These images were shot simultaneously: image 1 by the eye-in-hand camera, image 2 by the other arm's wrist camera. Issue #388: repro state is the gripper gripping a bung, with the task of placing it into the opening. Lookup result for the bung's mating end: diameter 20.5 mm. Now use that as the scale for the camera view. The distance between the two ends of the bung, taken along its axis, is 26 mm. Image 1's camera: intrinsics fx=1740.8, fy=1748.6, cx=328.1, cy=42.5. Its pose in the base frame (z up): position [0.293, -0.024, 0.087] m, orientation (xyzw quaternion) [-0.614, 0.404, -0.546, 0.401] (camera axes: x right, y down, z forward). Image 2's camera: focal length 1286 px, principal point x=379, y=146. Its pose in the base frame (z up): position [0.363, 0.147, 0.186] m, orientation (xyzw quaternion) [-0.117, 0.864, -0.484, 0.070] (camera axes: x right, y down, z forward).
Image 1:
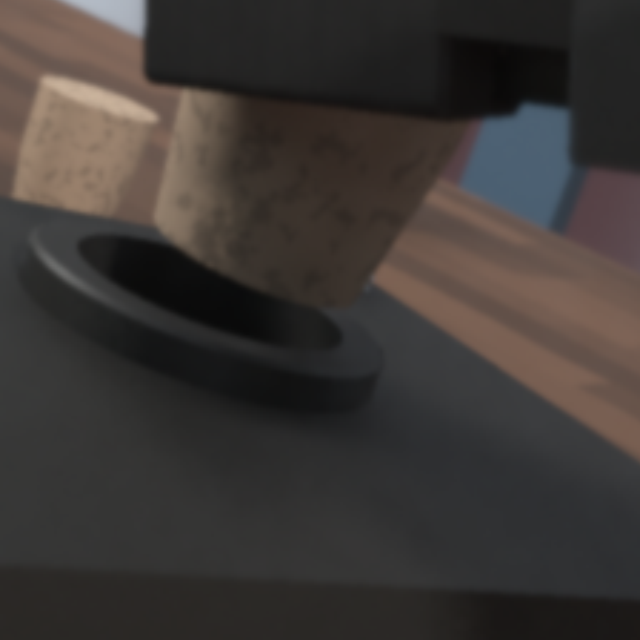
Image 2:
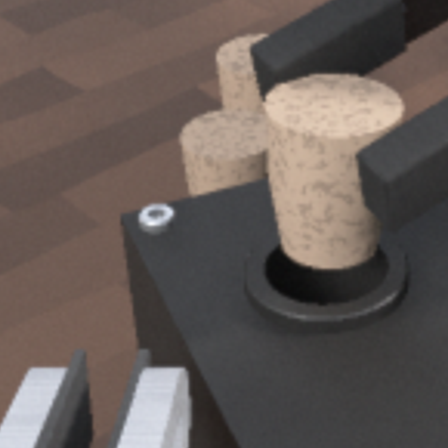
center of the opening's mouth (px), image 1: x=211, y=289
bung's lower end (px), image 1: x=255, y=256
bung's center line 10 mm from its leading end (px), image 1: x=309, y=133
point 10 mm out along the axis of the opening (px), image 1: x=257, y=163
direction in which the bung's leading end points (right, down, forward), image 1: [-0.39, 0.91, 0.12]
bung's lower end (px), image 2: x=329, y=241
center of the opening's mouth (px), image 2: x=326, y=266
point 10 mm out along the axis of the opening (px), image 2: x=324, y=216
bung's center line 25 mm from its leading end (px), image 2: x=333, y=108
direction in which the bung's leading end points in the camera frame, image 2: [-0.05, 0.87, 0.48]
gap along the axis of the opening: 0.0035 m
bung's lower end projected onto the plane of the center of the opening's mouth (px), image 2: x=330, y=258
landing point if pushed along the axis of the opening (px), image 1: x=239, y=300
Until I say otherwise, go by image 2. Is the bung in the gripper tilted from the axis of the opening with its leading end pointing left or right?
left
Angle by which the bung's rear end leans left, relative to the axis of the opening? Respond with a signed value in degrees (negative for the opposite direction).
-3.1
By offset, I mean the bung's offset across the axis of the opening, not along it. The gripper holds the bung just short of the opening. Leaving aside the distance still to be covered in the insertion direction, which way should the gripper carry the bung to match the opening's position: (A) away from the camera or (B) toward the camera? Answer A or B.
B
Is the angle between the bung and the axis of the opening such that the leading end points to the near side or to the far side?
near side
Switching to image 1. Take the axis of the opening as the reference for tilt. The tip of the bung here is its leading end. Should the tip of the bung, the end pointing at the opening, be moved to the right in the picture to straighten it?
Yes
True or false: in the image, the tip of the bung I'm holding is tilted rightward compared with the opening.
False
